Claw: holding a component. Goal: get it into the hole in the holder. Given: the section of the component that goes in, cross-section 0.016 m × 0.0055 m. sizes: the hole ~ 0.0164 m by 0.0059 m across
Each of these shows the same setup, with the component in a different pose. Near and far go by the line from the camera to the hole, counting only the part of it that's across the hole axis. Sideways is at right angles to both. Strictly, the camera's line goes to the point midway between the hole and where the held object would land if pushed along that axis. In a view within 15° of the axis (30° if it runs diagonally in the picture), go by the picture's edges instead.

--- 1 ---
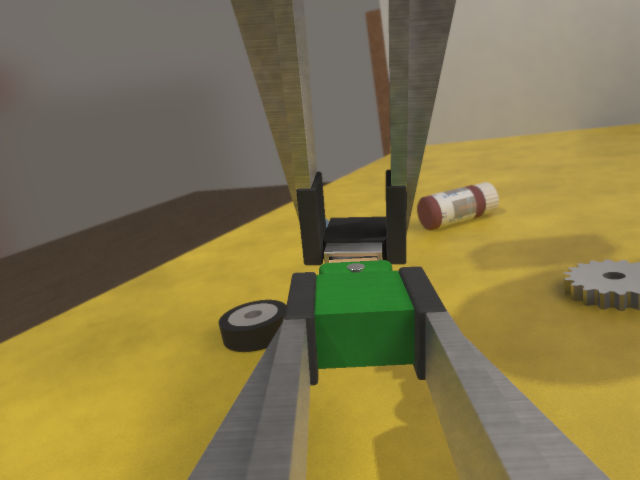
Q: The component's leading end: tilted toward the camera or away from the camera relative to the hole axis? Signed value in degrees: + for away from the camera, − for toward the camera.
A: 4
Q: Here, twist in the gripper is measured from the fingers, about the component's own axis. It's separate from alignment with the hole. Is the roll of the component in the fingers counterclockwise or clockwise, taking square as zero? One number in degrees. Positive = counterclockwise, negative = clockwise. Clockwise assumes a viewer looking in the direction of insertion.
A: 0
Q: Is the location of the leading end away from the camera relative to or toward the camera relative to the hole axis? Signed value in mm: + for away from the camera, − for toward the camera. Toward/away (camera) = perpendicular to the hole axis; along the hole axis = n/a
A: 0.1
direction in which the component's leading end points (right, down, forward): [-0.01, -0.27, 0.96]

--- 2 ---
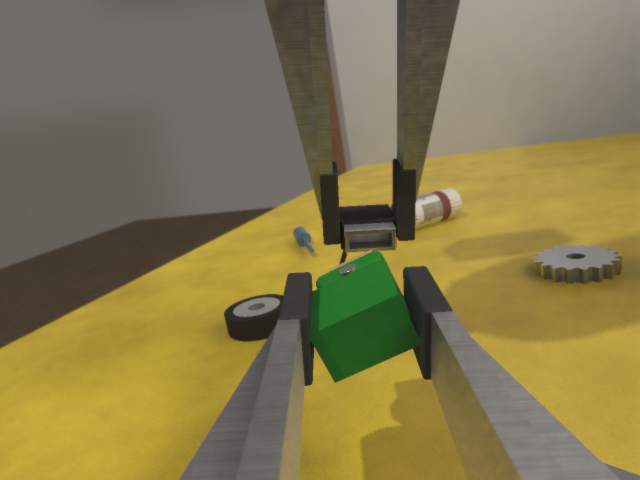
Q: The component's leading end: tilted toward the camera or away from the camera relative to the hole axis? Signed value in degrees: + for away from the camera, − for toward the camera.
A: 0
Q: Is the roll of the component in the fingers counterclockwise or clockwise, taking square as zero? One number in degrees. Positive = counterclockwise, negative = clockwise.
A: 24
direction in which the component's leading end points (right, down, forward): [-0.01, -0.27, 0.96]

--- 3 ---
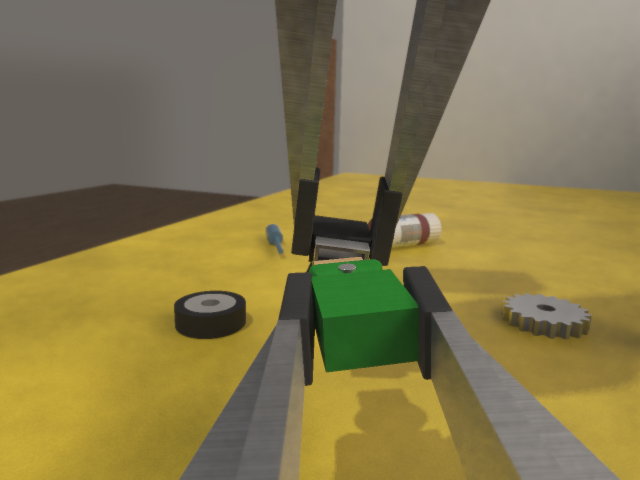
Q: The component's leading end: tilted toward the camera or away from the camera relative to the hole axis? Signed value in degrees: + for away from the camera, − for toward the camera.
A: -1
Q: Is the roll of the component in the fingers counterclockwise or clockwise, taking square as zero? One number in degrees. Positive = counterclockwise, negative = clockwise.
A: 0
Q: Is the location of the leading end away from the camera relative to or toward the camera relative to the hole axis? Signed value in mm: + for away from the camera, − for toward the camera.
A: -0.9
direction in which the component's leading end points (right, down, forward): [-0.14, -0.27, 0.95]

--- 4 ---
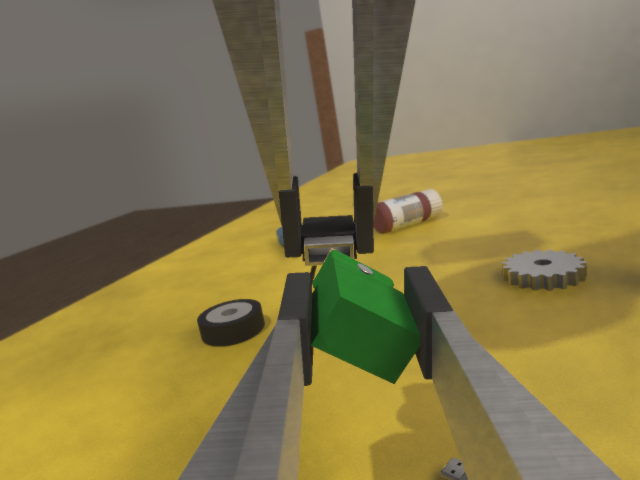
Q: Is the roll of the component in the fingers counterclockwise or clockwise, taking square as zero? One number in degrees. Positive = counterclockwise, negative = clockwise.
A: -32
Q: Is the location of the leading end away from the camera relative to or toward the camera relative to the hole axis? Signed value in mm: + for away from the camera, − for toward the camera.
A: -5.3
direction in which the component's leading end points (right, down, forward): [-0.05, -0.29, 0.96]

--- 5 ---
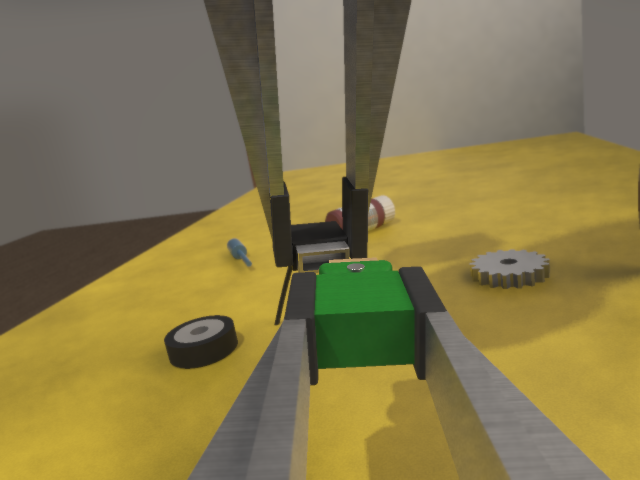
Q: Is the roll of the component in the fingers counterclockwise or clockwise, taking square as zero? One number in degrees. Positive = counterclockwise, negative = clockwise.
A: 0
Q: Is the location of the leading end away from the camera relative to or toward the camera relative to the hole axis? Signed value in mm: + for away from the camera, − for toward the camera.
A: -1.0
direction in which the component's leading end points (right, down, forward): [-0.01, -0.27, 0.96]

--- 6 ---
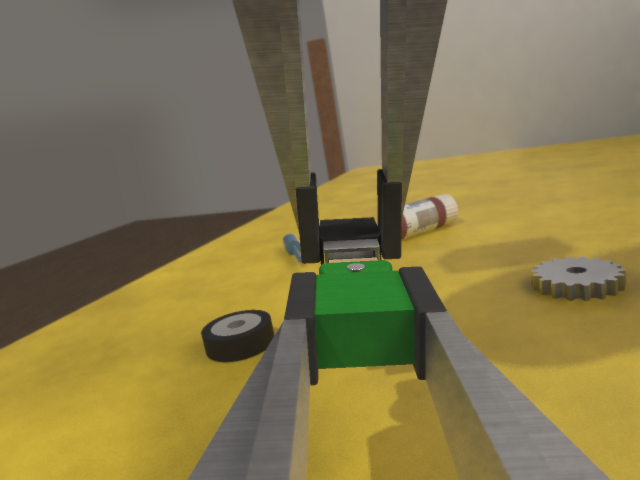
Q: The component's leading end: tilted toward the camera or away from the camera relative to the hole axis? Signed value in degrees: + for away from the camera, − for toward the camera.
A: 0
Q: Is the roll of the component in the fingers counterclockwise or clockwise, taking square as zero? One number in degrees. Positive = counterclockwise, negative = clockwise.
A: 0
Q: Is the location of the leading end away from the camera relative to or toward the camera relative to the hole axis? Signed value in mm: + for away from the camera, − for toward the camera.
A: 0.0
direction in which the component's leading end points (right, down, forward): [-0.01, -0.27, 0.96]

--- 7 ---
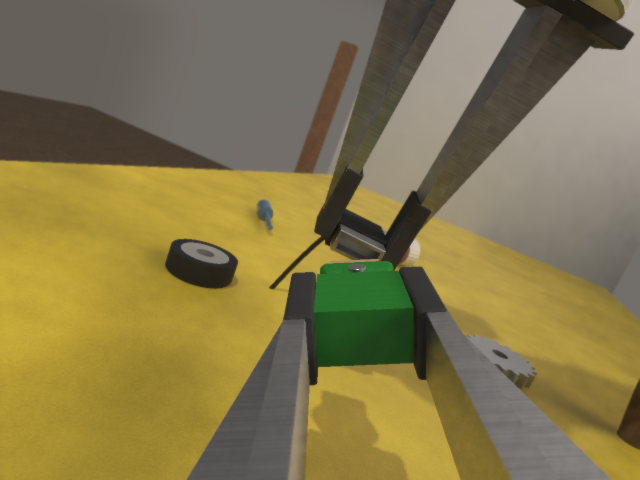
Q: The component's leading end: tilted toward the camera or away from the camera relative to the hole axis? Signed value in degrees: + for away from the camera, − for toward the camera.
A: 1
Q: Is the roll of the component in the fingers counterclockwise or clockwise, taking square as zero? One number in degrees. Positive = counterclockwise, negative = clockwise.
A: 0
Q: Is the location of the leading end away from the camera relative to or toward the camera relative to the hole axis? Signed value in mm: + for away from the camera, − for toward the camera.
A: -2.0
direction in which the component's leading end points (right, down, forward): [0.01, -0.25, 0.97]

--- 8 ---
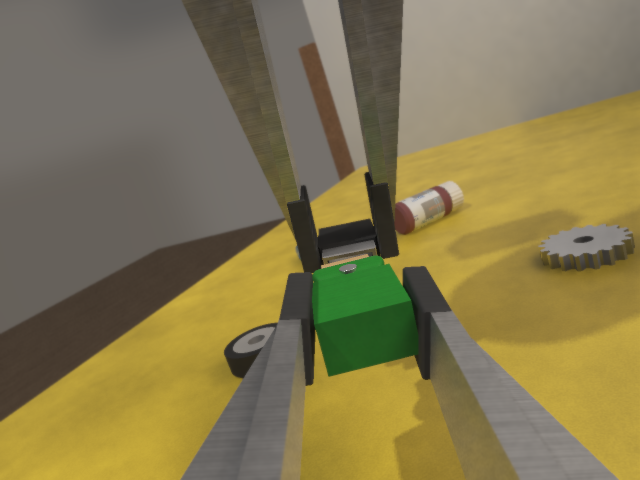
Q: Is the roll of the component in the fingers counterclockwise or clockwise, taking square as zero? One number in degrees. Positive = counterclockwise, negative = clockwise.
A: 10
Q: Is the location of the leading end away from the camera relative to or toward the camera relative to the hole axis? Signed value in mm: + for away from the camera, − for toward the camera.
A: -3.0
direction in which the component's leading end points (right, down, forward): [-0.07, -0.26, 0.96]
